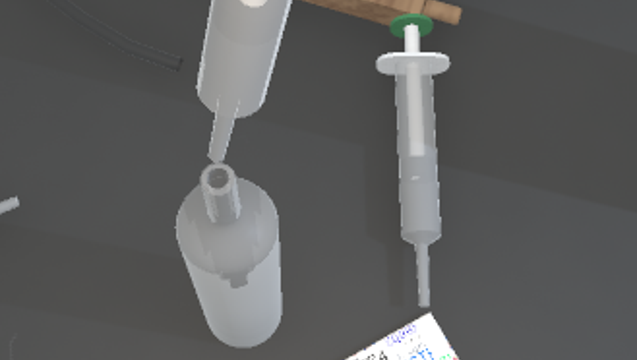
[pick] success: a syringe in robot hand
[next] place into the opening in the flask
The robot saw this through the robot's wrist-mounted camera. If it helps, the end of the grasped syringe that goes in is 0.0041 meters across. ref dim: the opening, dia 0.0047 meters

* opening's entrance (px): (217, 178)
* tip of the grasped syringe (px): (216, 155)
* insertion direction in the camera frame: [0.00, 0.38, 0.92]
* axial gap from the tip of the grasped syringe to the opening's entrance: 7.5 mm
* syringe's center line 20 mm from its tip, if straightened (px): (208, 115)
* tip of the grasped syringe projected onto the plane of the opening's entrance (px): (218, 169)
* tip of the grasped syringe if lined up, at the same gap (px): (215, 165)
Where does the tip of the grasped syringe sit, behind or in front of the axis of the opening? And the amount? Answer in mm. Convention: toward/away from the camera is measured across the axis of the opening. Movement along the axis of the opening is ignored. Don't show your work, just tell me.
2.0 mm behind
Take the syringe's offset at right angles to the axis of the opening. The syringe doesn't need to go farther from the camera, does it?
No, it doesn't.
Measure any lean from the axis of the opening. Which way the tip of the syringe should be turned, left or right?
It should be turned to the right.
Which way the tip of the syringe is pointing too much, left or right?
It points too much to the left.
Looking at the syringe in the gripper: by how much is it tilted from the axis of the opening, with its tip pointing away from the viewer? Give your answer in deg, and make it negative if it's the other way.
-9
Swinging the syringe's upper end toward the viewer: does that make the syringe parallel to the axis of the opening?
yes
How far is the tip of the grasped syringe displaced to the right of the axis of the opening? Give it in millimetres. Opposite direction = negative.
0.6
